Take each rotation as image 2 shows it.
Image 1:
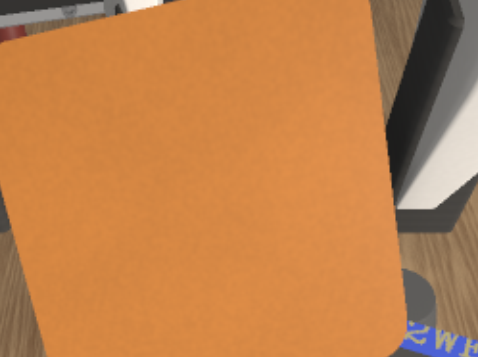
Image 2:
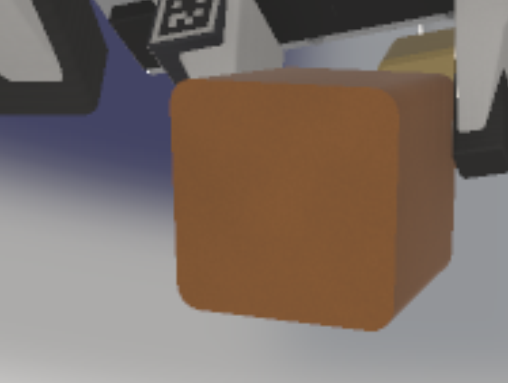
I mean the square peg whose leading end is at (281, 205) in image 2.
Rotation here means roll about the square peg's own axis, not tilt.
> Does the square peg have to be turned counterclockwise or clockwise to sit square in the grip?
counterclockwise
